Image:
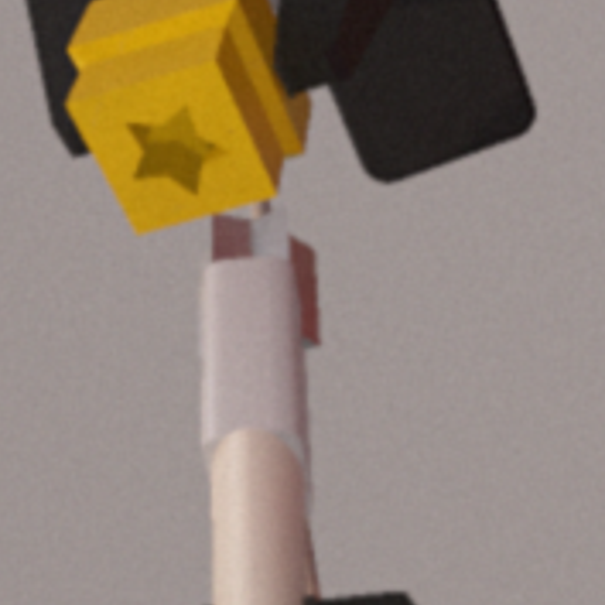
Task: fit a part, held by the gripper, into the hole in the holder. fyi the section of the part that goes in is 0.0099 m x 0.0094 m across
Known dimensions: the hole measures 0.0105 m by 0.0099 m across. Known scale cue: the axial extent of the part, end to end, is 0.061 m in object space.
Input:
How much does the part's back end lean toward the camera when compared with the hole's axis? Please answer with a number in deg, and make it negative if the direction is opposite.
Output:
-14.5

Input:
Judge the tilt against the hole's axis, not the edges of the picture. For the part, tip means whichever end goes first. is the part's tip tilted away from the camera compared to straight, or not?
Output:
no

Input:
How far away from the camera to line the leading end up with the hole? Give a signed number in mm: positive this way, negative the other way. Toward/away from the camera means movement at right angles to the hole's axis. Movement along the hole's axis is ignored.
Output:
5.8

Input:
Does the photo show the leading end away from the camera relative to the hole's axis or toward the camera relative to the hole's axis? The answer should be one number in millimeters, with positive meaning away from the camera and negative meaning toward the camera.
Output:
-5.8

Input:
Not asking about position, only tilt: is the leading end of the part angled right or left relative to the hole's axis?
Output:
left

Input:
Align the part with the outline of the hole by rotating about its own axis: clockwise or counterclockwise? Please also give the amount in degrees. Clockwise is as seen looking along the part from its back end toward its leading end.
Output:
counterclockwise, 16.2 degrees

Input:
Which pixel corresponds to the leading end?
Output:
(255, 240)

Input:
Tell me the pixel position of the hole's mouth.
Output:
(174, 151)

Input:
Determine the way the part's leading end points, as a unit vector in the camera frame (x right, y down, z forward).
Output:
[-0.13, -0.77, 0.63]

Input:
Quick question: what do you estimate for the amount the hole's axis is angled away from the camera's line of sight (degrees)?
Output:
31.2 degrees

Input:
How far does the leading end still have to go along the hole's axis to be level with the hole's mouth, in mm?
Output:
20.4 mm

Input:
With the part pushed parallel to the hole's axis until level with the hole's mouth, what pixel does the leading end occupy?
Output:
(278, 125)

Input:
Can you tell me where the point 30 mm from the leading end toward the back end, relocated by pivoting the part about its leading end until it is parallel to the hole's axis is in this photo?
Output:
(207, 487)
